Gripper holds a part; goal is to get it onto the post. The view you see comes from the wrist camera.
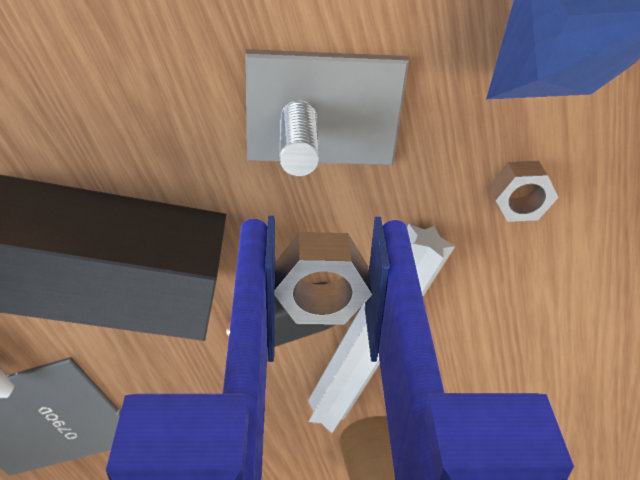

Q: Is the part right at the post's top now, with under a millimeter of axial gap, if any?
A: No

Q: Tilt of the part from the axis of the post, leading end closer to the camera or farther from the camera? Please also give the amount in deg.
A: 0°

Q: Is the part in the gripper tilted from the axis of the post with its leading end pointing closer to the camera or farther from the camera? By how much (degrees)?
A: 0°
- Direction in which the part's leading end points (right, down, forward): [-0.03, -0.61, 0.79]
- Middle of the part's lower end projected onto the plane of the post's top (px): (316,161)
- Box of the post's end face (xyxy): [279, 143, 318, 176]
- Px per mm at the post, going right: 4.1
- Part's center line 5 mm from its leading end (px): (322,281)

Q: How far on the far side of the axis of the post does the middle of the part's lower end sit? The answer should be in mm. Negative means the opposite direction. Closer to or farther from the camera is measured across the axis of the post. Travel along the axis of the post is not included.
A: 0.5
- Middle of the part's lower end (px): (321,263)
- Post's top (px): (299,160)
